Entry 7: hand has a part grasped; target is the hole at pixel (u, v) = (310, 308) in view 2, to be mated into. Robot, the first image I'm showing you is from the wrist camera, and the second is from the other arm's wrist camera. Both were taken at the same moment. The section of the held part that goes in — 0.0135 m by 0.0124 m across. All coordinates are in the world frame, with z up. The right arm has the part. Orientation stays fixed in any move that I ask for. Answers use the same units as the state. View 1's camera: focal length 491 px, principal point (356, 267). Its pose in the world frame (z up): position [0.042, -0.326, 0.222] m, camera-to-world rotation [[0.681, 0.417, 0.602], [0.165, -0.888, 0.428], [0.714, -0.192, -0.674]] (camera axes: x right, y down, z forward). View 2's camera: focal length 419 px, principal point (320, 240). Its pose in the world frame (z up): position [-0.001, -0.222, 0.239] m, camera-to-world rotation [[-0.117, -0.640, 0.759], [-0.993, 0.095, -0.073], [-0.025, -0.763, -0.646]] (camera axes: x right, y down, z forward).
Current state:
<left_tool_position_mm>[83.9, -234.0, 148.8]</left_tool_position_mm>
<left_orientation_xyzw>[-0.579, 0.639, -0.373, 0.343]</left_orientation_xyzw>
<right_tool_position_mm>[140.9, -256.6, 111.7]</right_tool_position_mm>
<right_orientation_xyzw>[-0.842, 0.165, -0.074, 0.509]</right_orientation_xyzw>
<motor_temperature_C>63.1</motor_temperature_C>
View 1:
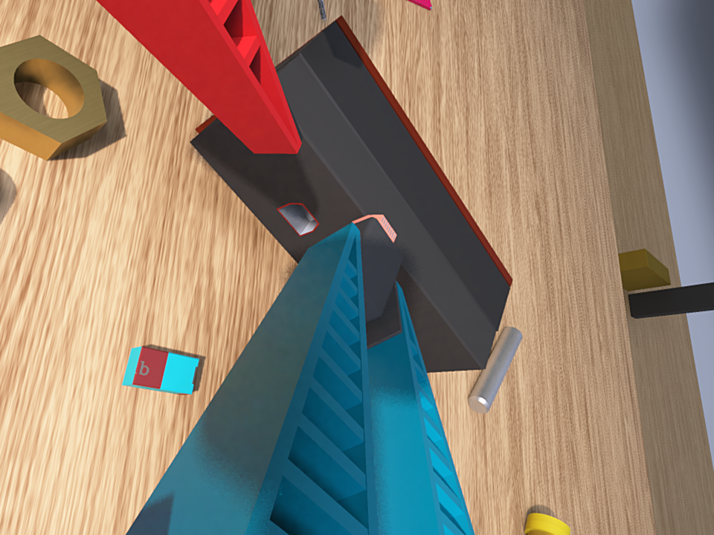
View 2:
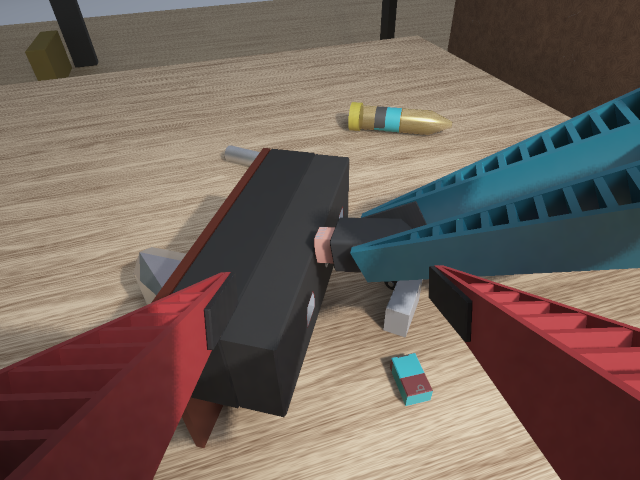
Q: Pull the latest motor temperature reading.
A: 63.1 C
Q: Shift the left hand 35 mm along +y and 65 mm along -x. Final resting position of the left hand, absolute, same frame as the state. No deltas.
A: [18.9, -199.0, 148.8]
